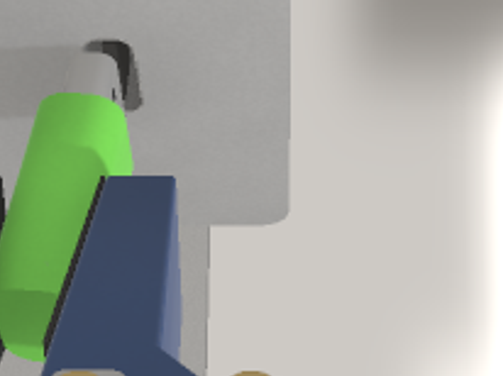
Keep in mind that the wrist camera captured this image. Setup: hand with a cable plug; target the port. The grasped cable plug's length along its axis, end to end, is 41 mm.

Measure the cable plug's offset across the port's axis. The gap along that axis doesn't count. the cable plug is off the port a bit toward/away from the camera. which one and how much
away, 1.1 mm

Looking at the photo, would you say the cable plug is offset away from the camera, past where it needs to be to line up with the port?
Yes

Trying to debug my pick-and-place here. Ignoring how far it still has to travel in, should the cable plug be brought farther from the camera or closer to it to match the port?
Closer

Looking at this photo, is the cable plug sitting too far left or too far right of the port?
It's sitting too far left.

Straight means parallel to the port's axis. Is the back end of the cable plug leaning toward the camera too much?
Yes

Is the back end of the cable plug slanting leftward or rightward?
It slants leftward.

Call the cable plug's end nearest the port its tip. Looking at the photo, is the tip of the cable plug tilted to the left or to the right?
To the right.
